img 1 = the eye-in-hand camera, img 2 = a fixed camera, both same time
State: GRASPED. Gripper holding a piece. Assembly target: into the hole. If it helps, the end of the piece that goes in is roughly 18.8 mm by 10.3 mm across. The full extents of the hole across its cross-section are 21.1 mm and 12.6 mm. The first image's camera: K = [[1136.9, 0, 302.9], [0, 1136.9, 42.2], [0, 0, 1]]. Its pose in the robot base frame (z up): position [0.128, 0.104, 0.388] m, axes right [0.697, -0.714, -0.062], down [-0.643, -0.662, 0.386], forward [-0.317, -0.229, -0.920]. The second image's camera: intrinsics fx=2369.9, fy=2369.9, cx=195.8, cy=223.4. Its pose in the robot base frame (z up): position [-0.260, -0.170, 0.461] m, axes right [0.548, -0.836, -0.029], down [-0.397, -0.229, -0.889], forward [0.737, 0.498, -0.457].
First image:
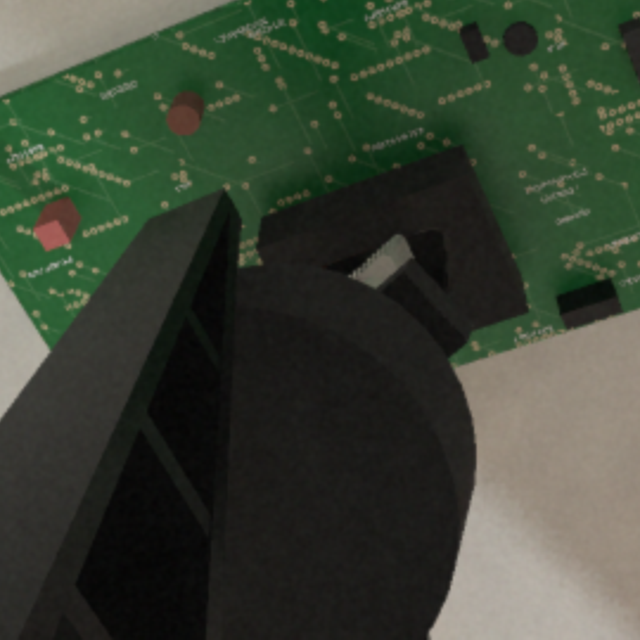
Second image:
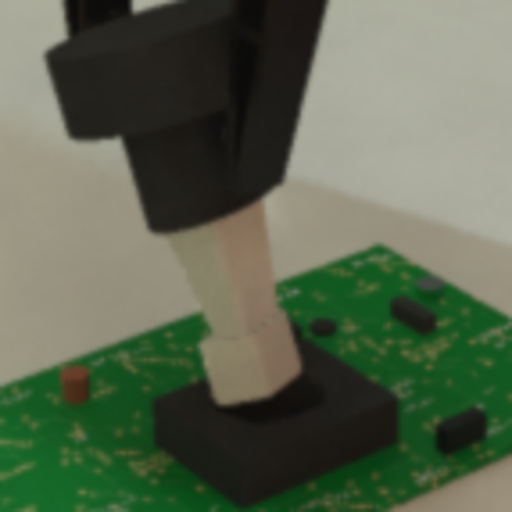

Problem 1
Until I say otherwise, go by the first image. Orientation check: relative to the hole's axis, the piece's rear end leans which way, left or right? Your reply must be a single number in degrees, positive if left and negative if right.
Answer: +11
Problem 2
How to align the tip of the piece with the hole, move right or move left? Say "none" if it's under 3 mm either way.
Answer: none
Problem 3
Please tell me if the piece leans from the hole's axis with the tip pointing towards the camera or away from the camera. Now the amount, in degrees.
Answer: 17 deg away
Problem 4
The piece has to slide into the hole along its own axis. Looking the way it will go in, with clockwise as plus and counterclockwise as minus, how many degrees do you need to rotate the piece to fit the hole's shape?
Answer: +23°
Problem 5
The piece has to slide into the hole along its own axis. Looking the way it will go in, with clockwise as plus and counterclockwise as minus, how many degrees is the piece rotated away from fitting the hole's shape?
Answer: -23°
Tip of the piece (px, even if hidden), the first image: (380, 292)
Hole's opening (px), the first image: (392, 281)
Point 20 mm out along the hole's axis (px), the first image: (394, 361)
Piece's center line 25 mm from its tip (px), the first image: (345, 350)
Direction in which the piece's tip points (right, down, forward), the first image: [0.26, -0.11, 0.96]
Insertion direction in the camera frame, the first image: [0.06, -0.39, 0.92]
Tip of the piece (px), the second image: (264, 384)
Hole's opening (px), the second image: (275, 397)
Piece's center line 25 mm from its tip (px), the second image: (227, 256)
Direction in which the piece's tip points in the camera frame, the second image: [0.28, 0.94, 0.22]
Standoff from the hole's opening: 3 mm
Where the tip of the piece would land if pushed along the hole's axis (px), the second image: (264, 399)
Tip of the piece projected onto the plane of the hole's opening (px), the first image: (380, 281)
